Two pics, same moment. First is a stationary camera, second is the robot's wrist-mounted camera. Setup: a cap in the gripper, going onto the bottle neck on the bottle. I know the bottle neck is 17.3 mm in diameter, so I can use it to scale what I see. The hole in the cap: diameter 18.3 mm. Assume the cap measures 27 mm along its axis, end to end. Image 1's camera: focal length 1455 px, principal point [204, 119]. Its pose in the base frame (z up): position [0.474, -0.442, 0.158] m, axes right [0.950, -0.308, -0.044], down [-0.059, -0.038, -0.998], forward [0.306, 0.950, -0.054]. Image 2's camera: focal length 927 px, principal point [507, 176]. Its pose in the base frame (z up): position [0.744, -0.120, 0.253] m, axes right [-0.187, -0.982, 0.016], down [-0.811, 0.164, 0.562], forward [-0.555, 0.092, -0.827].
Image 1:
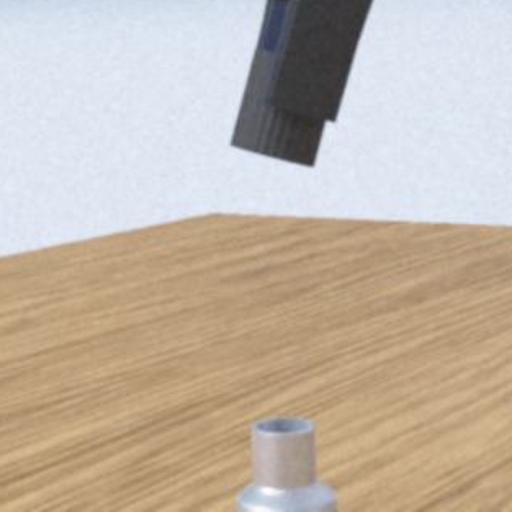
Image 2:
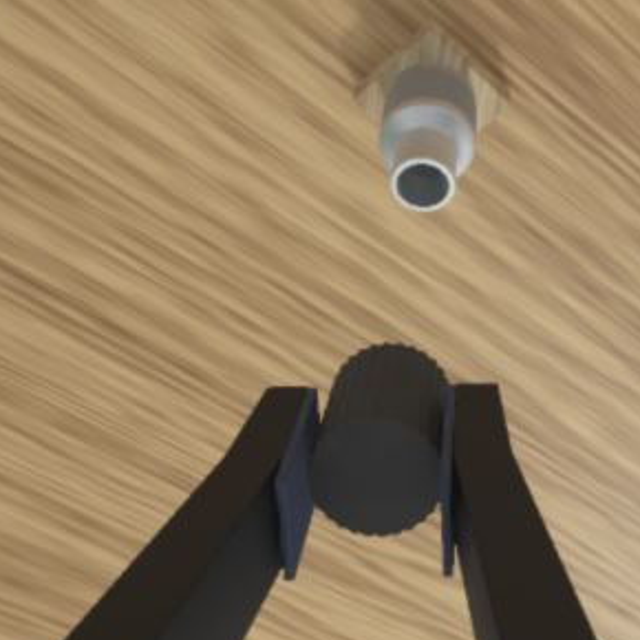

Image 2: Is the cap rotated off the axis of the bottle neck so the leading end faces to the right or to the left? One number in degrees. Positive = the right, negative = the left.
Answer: 2
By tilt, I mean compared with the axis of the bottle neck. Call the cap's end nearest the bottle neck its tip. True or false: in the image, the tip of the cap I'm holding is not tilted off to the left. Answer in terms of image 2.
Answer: True
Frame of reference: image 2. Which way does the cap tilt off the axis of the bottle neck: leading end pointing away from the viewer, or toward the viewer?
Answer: Away
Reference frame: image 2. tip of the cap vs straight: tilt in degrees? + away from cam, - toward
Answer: +17°
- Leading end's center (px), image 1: [271, 156]
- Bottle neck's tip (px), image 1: [283, 425]
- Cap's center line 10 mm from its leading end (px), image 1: [281, 120]
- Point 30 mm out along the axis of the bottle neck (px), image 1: [278, 316]
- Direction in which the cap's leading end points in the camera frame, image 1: [-0.25, 0.97, 0.02]
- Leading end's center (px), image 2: [391, 396]
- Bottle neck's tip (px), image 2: [422, 185]
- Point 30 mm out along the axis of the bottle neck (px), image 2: [415, 258]
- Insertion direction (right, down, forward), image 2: [-0.02, -0.56, 0.83]
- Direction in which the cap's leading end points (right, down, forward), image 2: [-0.02, -0.29, 0.96]
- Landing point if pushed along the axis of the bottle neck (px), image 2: [416, 185]
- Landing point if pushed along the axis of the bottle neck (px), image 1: [282, 423]
